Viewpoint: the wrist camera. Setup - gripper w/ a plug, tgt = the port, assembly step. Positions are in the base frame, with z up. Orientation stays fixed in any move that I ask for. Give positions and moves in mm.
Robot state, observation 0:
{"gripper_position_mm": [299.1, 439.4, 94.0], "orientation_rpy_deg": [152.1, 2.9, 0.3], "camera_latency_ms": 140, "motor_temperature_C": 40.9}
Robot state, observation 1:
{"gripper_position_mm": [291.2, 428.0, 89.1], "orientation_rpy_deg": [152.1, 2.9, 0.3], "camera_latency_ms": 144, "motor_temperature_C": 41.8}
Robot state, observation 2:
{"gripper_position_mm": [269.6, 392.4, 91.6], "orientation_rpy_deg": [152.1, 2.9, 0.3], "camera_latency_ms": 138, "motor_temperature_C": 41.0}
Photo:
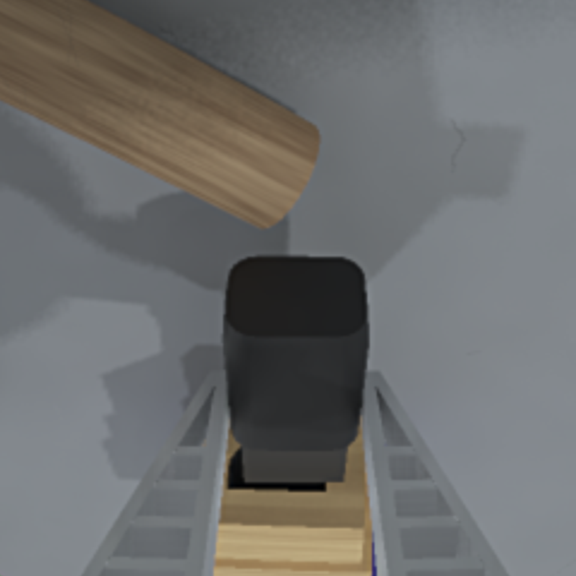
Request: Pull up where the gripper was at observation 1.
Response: [291.2, 428.0, 89.1]
